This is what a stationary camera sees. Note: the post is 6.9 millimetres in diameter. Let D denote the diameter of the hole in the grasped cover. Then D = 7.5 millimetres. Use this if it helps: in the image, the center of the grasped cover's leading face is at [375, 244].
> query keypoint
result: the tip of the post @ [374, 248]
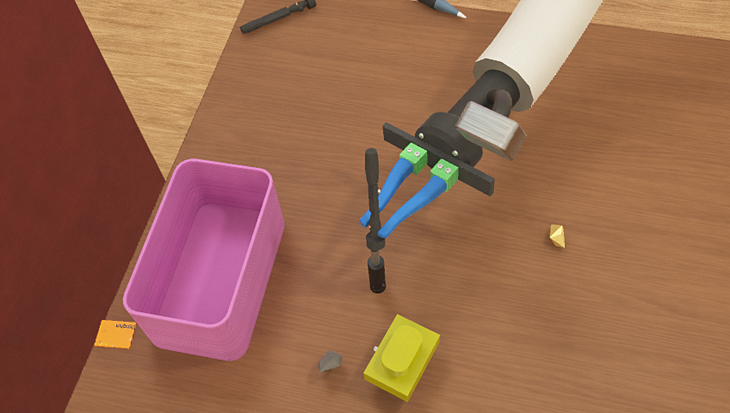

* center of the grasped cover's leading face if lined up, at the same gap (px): [374, 245]
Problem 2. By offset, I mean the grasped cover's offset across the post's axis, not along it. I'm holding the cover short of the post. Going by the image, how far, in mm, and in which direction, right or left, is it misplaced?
1.4 mm, right
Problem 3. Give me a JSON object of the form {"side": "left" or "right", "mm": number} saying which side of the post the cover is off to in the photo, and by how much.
{"side": "right", "mm": 1.4}
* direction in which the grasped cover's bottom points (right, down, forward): [0.05, 0.80, 0.60]
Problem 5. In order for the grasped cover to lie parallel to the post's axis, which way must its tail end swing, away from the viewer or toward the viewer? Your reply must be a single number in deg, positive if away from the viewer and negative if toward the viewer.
-21
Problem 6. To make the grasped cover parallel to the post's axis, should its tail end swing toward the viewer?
yes
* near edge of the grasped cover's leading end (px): [376, 250]
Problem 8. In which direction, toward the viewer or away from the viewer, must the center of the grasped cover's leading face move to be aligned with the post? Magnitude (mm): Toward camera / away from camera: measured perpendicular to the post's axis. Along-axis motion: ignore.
0.7 mm toward
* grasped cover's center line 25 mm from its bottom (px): [374, 220]
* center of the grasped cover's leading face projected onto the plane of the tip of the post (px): [376, 247]
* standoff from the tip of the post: 5.0 mm
